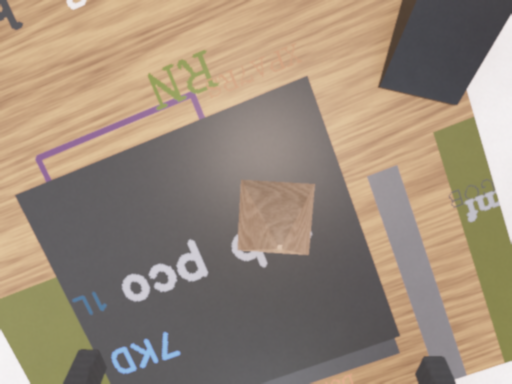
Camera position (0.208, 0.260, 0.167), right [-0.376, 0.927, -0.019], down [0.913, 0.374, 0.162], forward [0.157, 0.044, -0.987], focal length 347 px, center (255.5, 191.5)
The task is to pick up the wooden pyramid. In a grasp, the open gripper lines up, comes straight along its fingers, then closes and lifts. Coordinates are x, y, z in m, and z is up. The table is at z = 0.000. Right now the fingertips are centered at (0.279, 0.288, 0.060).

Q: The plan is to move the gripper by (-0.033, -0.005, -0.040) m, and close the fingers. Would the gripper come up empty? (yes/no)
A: no

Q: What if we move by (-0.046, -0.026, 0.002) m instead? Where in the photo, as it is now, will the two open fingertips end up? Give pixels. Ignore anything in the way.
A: (68, 211) and (412, 215)

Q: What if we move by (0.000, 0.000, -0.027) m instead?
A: (133, 317) and (389, 321)

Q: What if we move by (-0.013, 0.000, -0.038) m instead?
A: (151, 280) and (392, 284)

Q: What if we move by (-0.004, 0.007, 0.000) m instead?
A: (127, 355) and (442, 362)
